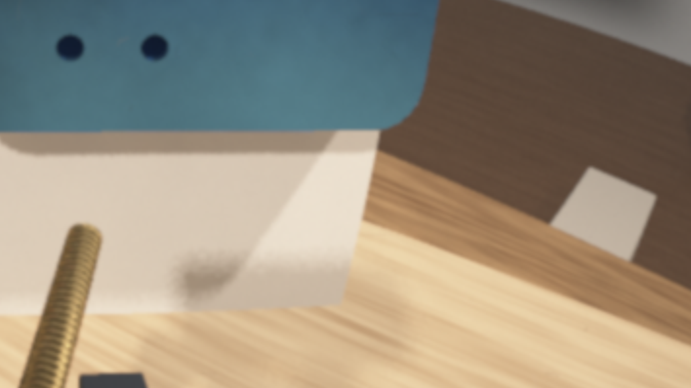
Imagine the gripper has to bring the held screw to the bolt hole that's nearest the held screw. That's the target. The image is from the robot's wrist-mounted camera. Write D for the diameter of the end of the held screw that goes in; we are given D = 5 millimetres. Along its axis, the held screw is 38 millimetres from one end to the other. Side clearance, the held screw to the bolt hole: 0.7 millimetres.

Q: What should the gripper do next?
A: Swing the held screw's back end 13 degrees right and 4 degrees to the near side, pivoting on its leading end. Move the held screw 0.7 mm to the far side. Then slide it straight in.
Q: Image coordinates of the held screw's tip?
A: (85, 236)
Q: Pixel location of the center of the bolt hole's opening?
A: (70, 48)
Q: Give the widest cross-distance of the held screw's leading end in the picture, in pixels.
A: 36
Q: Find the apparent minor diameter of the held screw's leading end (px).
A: 28
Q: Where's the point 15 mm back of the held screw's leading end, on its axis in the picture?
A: (63, 313)
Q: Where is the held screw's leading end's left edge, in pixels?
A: (67, 235)
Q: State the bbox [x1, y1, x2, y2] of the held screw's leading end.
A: [67, 221, 103, 250]
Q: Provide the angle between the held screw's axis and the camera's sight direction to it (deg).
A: 39
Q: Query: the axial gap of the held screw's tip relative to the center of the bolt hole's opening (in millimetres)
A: 75.9
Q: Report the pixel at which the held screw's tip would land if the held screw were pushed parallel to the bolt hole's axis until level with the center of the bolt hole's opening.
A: (69, 45)
